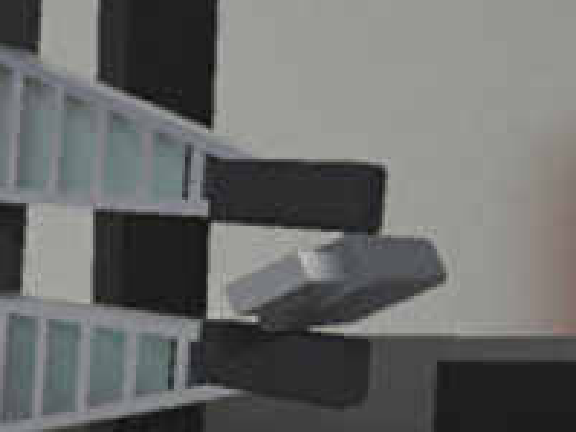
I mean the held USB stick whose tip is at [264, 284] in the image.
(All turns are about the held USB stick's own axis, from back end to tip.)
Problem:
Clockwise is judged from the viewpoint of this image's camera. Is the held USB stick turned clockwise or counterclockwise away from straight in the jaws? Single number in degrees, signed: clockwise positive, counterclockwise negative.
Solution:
-30
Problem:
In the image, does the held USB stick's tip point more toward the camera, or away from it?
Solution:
toward
